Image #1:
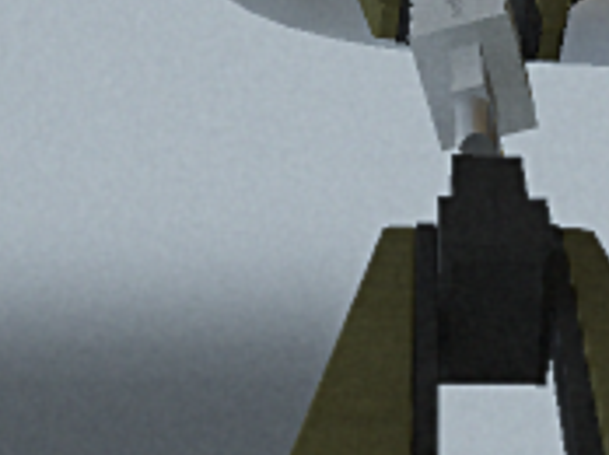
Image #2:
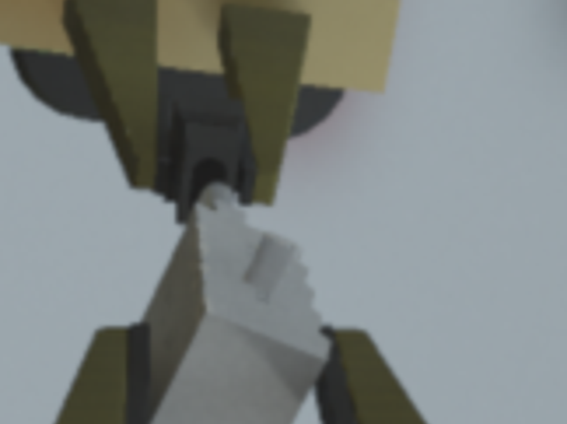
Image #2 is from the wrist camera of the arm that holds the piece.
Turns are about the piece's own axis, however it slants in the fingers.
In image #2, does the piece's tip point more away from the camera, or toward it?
away

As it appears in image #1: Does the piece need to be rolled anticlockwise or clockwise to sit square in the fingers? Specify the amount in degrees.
clockwise, 24 degrees

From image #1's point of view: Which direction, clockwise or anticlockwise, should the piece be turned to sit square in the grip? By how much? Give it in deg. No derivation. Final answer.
clockwise, 24 degrees
